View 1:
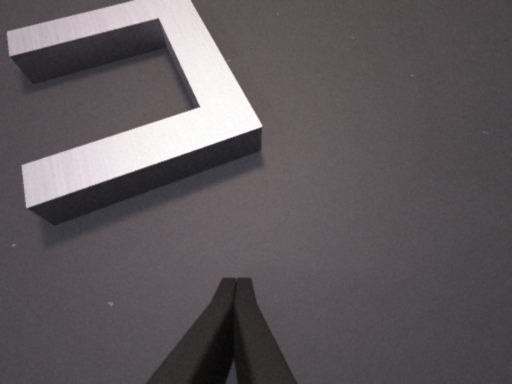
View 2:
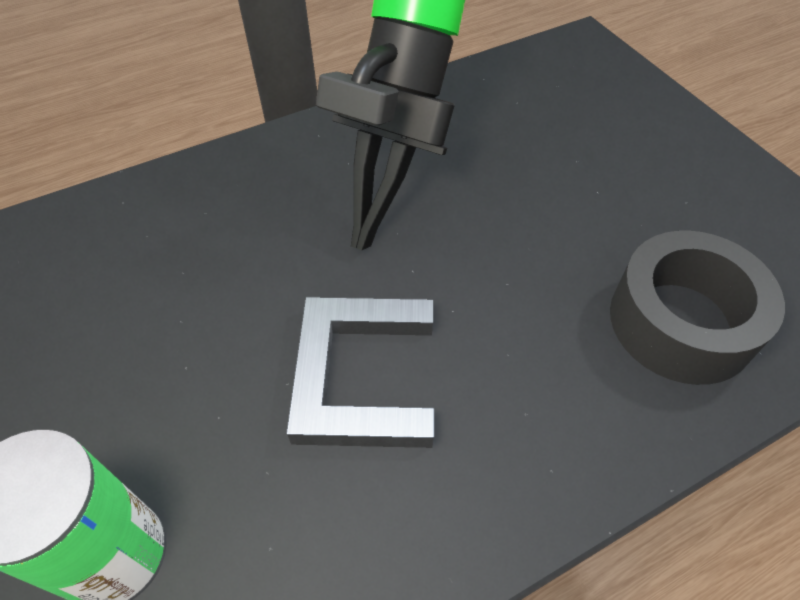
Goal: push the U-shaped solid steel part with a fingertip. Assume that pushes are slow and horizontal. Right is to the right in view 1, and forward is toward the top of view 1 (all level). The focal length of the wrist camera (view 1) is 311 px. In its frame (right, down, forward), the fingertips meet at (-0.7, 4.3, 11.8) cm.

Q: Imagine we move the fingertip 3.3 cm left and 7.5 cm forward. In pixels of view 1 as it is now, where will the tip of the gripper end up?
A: (174, 143)

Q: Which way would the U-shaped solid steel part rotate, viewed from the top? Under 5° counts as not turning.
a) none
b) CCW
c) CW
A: a
